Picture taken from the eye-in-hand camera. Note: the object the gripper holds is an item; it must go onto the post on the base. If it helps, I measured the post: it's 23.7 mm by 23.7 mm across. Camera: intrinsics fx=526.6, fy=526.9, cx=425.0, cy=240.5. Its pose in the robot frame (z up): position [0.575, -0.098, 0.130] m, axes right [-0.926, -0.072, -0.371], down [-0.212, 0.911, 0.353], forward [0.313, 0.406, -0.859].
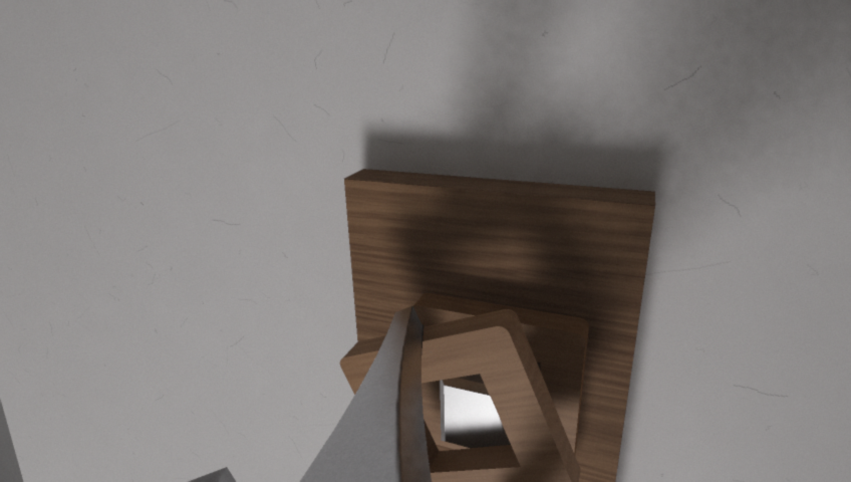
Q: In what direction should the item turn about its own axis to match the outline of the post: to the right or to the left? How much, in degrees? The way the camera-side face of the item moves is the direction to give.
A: right, 24°
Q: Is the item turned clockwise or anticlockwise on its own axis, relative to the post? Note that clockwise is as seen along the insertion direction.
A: anticlockwise
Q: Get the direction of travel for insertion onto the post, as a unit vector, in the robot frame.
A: [0.00, 0.00, -1.00]
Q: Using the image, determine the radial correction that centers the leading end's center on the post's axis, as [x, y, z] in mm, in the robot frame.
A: [-4.9, 4.2, 0.0]
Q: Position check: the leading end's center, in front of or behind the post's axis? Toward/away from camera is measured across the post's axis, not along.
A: in front
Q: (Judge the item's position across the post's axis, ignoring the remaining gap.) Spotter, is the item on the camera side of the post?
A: Yes
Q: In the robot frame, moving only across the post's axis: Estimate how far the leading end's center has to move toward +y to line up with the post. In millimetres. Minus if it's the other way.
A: 4.2
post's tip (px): (477, 422)
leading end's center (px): (462, 405)
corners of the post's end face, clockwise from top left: (444, 385), (514, 401), (511, 459), (444, 441)
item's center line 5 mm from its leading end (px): (456, 417)
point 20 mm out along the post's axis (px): (454, 475)
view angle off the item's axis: 42°
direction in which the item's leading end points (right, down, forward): [0.37, -0.35, 0.86]
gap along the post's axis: 0.1 mm
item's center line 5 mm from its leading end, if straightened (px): (456, 417)
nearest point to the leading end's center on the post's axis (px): (477, 422)
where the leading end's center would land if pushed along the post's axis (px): (462, 405)
